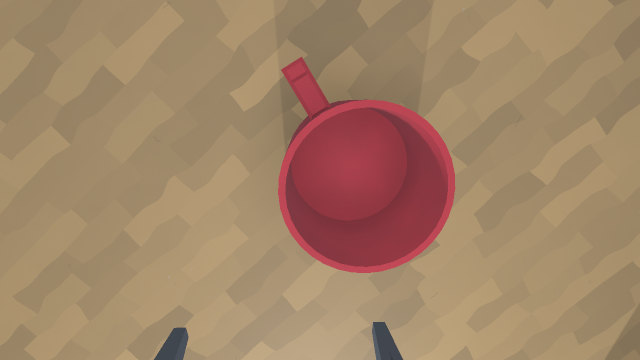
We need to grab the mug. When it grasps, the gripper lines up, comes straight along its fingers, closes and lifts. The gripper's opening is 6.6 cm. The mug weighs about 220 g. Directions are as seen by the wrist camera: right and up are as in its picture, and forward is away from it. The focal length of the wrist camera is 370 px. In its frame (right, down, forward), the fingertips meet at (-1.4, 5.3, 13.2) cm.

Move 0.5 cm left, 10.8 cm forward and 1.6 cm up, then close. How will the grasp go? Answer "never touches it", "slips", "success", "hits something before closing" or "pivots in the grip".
hits something before closing

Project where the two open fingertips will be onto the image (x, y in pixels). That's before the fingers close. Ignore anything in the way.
(239, 238) and (341, 236)

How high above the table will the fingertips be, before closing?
2.5 cm

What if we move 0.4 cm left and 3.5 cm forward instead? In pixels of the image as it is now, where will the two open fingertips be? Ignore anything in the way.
(206, 300) and (352, 296)

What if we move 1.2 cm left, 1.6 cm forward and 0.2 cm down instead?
(171, 320) and (337, 316)

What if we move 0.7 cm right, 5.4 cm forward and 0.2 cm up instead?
(240, 283) and (372, 280)
